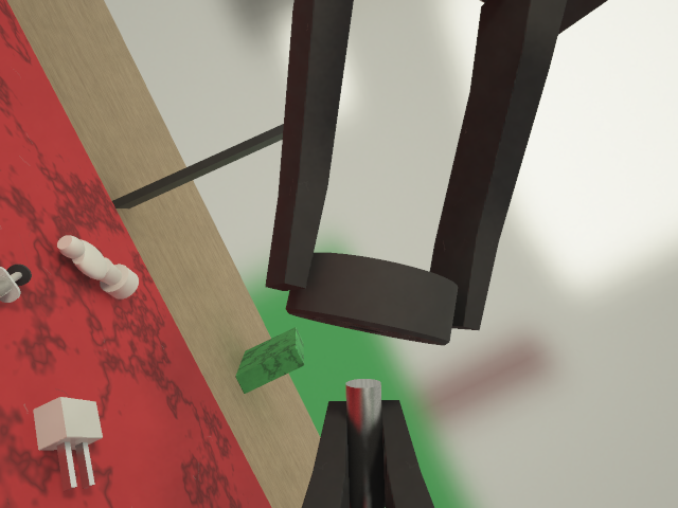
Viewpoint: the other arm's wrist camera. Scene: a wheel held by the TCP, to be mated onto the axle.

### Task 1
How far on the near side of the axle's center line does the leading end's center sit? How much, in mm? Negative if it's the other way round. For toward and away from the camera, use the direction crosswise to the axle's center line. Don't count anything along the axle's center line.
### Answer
-0.9

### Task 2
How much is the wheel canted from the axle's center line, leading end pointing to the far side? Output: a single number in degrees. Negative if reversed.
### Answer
-10

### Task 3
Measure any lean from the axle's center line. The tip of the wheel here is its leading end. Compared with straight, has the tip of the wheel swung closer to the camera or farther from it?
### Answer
closer

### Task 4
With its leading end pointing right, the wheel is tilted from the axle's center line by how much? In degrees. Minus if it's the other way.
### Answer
-13

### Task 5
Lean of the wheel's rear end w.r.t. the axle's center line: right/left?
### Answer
Right

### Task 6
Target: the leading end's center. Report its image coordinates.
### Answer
(365, 329)

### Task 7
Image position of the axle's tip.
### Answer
(363, 383)

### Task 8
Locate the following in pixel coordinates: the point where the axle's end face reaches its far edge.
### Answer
(363, 378)

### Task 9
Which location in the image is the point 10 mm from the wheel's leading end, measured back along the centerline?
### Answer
(373, 286)

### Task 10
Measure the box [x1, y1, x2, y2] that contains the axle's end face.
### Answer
[345, 378, 380, 388]

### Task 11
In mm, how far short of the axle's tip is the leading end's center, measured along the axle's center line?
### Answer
11.9 mm

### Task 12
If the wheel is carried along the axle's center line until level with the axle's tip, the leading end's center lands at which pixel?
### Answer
(367, 382)
